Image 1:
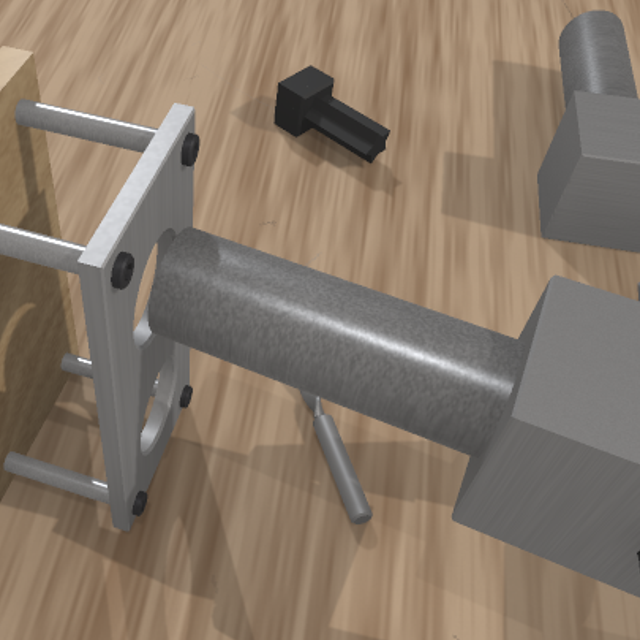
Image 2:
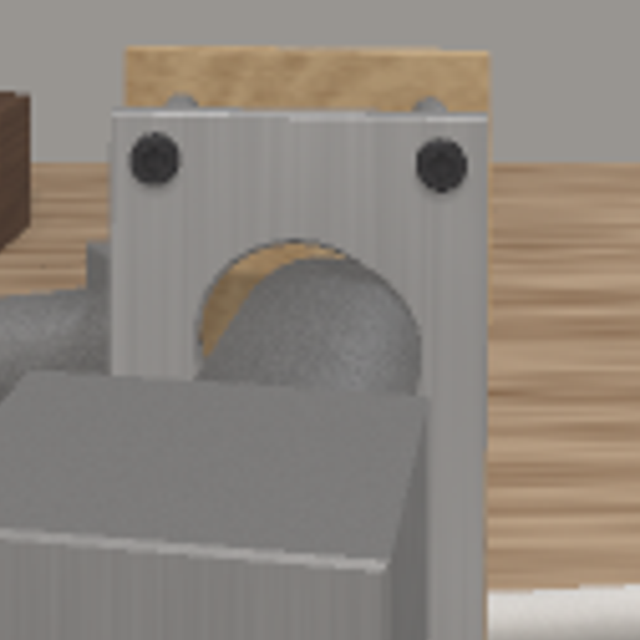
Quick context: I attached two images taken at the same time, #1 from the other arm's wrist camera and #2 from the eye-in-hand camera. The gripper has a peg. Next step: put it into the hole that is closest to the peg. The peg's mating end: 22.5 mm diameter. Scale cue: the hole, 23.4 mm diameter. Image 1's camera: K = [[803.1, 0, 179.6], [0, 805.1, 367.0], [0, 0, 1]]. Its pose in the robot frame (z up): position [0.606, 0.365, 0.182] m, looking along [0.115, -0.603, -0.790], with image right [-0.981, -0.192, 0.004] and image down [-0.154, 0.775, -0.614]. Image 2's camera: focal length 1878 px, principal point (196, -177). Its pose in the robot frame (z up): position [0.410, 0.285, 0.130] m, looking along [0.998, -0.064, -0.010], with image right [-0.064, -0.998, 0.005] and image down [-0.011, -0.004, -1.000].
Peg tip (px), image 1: (173, 280)
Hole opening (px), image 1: (156, 290)
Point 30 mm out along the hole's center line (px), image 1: (303, 329)
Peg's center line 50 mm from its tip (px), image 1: (416, 369)
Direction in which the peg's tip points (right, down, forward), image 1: [-0.90, -0.35, 0.26]
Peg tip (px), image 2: (326, 351)
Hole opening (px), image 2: (296, 343)
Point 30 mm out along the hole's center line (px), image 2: (287, 427)
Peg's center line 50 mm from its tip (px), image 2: (256, 512)
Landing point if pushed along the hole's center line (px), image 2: (327, 345)
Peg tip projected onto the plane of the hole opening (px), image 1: (163, 278)

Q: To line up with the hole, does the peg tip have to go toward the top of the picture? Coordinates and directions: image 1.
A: No

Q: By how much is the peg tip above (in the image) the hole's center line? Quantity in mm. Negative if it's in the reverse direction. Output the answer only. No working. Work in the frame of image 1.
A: 2.6

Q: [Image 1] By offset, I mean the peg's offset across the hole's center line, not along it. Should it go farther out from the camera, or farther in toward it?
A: Farther in toward the camera, 2.5 mm.

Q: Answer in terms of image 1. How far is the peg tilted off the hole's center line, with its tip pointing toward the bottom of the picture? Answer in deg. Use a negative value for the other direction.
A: -5

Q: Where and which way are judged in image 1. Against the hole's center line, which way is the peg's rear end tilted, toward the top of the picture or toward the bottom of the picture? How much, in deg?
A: Down, 5 deg

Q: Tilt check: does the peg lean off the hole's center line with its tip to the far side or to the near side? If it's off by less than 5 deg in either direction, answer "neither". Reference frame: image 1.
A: neither

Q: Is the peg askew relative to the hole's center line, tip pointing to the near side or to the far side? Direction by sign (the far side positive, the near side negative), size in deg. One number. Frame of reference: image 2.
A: -1
